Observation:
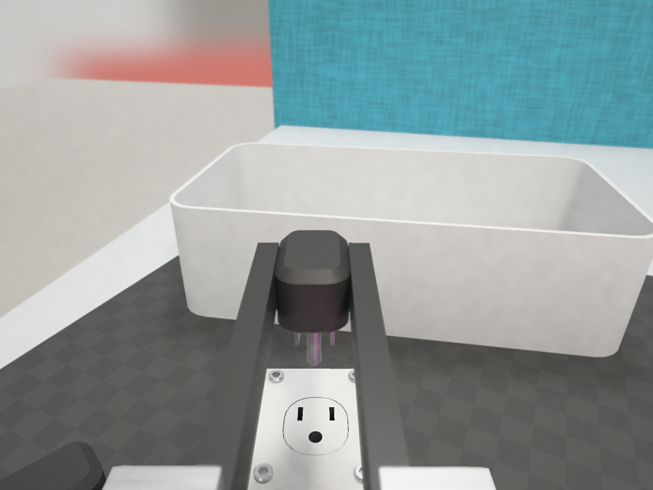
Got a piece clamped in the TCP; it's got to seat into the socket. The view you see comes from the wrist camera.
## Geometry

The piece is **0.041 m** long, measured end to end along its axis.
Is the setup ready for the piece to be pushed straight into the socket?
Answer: Yes. It's lined up and straight, so push it straight in.
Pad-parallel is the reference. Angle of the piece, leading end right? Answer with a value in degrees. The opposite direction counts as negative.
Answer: 0
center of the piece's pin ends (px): (314, 350)
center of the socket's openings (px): (315, 424)
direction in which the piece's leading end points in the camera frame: [0.00, 0.89, 0.46]
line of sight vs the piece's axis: 49°
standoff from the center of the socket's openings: 37.5 mm
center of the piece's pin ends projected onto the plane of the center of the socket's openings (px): (315, 424)
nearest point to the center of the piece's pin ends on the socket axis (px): (314, 349)
